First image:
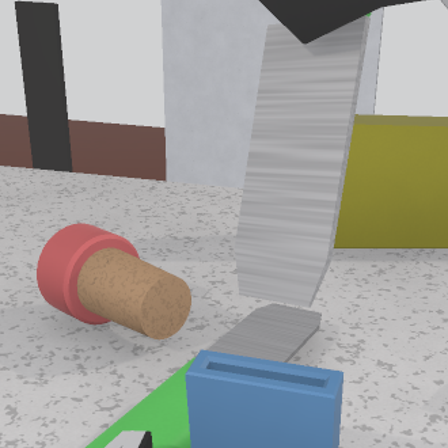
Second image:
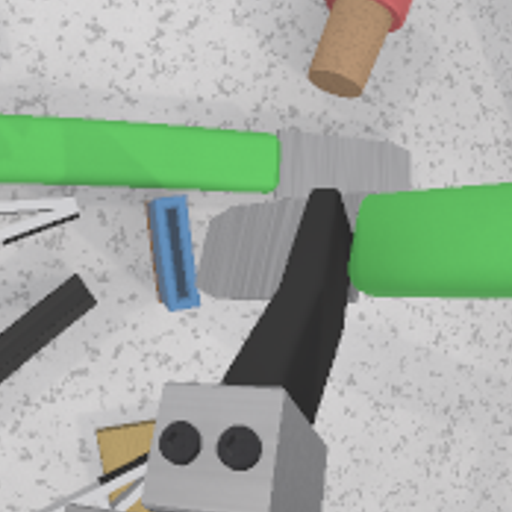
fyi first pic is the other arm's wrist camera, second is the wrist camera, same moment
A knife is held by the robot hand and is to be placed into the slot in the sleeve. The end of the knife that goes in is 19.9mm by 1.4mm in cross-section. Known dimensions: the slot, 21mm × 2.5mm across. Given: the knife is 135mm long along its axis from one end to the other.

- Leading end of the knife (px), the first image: (273, 301)
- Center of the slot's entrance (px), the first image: (264, 371)
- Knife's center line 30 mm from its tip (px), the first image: (301, 121)
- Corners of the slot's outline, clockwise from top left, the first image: (209, 358), (325, 376), (322, 384), (204, 366)
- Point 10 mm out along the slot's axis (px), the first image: (264, 322)
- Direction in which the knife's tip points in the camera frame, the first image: [-0.16, 0.98, 0.10]
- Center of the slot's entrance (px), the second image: (177, 253)
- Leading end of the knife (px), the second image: (203, 252)
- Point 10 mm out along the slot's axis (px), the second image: (181, 254)
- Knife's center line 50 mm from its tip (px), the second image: (382, 245)
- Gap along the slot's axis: 11.4 mm
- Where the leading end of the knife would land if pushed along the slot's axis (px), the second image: (196, 251)
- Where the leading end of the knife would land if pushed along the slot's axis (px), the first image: (273, 356)

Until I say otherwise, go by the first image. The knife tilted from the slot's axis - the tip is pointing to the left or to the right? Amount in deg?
Left, 9 degrees

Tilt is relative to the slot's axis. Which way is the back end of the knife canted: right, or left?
It's canted right.

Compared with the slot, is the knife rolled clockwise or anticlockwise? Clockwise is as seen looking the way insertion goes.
Clockwise

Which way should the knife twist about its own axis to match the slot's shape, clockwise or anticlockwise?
Anticlockwise

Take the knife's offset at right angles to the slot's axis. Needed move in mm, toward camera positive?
4.5 mm

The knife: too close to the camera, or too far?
Too far

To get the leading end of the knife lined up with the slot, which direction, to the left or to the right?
Left

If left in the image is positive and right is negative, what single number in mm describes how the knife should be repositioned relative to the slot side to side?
+1.6 mm

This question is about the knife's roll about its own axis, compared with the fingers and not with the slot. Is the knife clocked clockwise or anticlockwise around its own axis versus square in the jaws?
Clockwise

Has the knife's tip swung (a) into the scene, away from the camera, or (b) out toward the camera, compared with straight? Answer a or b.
b

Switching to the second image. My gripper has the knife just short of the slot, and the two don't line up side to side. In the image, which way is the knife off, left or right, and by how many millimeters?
Right, 4.7 mm

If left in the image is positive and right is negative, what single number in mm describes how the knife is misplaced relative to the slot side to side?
-4.7 mm
